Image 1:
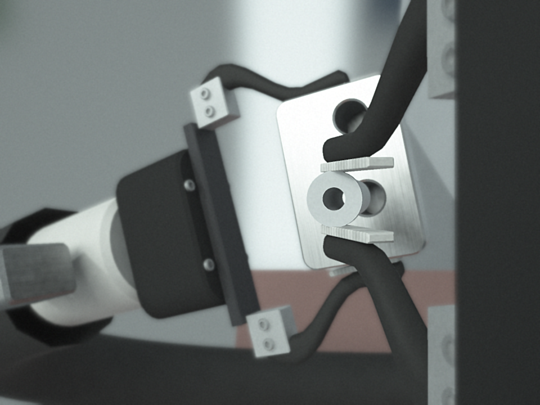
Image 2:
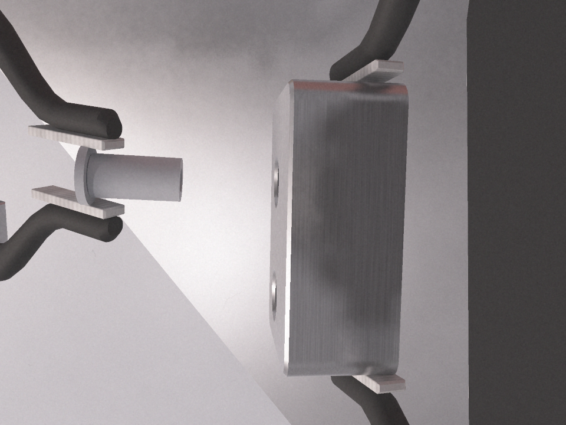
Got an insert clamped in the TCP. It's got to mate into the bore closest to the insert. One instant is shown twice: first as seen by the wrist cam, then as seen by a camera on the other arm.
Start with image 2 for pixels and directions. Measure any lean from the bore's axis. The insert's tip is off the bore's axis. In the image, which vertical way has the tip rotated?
Down

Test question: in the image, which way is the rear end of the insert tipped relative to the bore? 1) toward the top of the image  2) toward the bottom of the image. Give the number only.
1

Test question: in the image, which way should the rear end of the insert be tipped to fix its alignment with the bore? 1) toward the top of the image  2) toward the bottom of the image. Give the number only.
2
